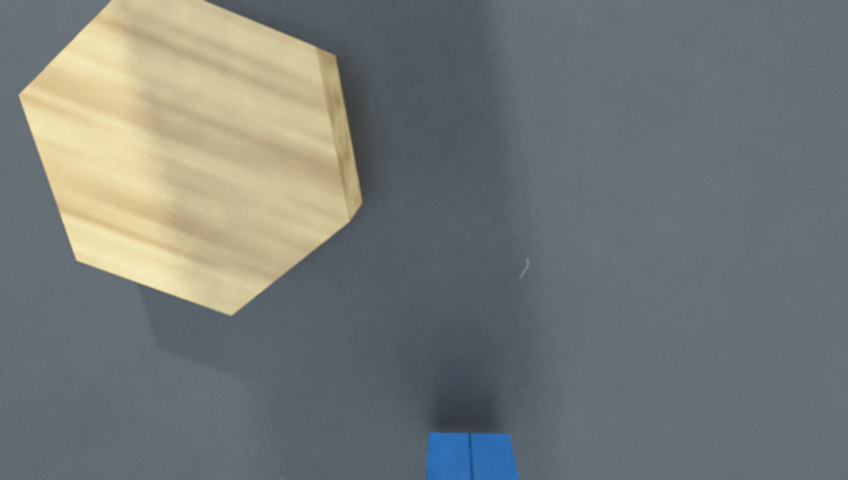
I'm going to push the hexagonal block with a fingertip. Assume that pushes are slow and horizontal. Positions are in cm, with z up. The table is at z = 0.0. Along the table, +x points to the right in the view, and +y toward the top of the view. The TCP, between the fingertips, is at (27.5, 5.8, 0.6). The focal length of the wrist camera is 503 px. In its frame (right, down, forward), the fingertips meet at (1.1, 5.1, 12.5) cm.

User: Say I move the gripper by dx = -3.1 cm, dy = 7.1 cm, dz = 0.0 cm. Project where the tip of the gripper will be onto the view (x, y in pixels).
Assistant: (328, 158)

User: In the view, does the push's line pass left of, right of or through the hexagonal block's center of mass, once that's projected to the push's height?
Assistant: Right of it

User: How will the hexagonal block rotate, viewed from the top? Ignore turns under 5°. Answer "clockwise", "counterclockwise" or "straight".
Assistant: counterclockwise
